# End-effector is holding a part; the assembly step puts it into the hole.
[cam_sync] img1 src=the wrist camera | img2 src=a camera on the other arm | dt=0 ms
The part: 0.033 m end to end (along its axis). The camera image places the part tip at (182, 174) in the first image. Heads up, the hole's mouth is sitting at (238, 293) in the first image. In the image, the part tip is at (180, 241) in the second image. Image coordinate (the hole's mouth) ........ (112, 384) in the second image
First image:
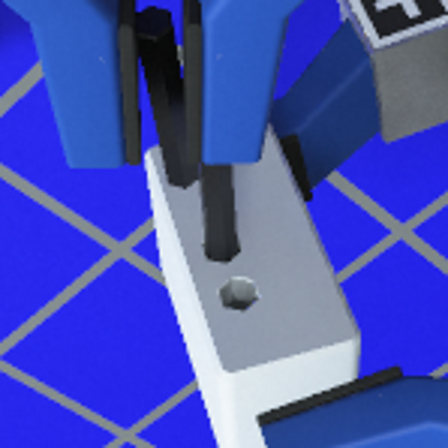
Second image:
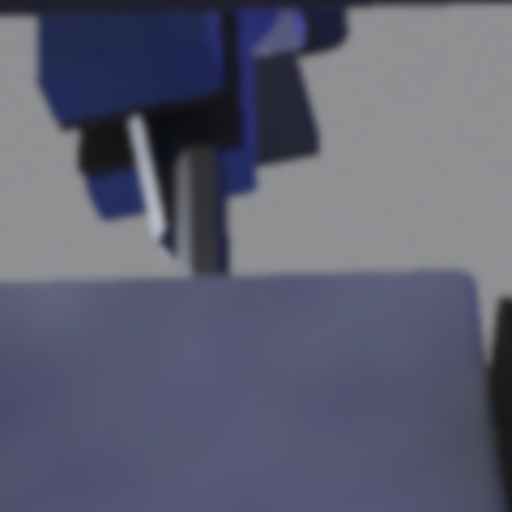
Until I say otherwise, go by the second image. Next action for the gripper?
Swing the part's back end 8° right and 4° toward the camera, pivoting on its leading end. Twist it 6° counterclockwise, as seen from its back end. Shift the part 6.3 mm left and 4.5 mm toward the camera. Then slide it straight in.
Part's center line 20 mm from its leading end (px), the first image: (165, 88)
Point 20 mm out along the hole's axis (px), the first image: (232, 207)
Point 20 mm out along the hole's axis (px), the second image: (114, 218)
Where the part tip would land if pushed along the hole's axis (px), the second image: (183, 417)
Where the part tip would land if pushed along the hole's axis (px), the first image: (193, 268)
